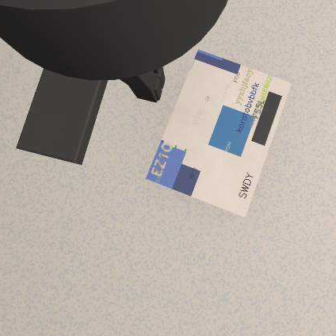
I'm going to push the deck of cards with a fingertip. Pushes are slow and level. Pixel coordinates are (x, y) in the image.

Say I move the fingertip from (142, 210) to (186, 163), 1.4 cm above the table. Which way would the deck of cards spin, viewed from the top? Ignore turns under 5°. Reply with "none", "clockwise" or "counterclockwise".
none
